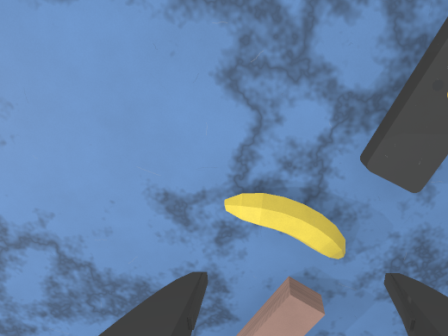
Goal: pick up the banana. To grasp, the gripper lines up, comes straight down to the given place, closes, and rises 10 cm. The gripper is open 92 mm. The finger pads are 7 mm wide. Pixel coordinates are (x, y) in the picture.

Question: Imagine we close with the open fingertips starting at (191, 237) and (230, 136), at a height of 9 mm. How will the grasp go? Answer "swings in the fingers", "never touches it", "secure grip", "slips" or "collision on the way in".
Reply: never touches it
